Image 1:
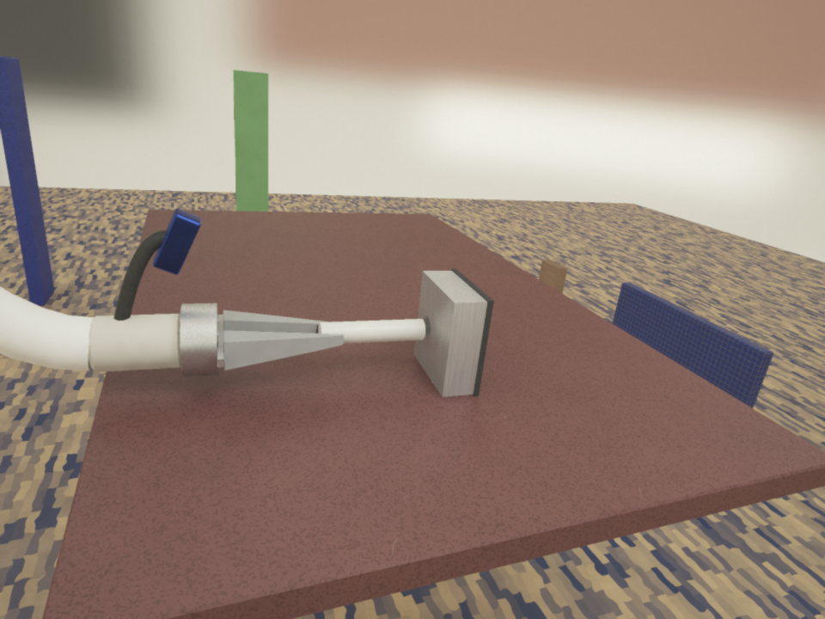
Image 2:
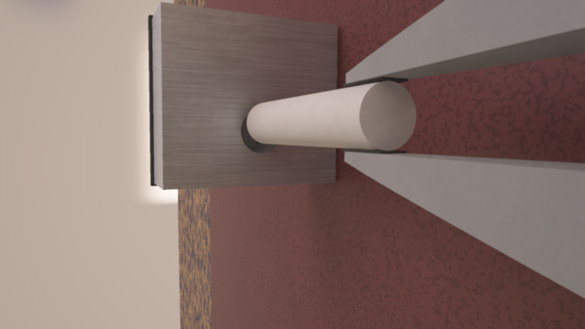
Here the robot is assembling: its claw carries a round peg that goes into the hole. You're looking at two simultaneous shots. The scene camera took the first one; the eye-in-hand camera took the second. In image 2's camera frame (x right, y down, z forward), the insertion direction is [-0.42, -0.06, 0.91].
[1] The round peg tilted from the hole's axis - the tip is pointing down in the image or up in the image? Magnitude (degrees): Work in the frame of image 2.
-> 0°
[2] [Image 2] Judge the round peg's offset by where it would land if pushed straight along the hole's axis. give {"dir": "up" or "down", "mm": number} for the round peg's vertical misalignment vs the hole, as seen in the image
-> {"dir": "up", "mm": 4.8}
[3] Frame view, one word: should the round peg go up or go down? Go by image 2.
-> down
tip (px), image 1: [421, 329]
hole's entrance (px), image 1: [426, 327]
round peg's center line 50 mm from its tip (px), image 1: [379, 331]
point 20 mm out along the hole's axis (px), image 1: [410, 328]
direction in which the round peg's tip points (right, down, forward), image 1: [0.95, -0.03, 0.32]
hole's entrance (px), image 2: [261, 131]
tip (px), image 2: [266, 123]
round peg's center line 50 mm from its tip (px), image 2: [304, 120]
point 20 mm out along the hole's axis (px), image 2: [274, 131]
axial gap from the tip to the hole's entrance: 7.4 mm
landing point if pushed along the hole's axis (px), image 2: [261, 123]
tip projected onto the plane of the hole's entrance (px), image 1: [428, 329]
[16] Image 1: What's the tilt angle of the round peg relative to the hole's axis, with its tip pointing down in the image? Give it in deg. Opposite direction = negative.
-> 0
